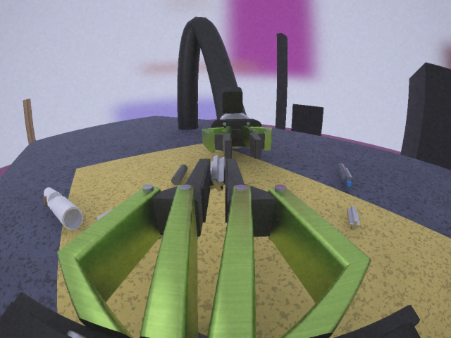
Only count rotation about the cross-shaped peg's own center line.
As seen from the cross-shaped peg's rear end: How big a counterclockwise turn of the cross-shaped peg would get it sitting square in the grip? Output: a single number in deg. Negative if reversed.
-24

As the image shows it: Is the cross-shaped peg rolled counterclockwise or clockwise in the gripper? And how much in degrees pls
counterclockwise, 24 deg

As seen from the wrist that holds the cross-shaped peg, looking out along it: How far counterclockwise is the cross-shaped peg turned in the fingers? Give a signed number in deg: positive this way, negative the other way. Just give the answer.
24
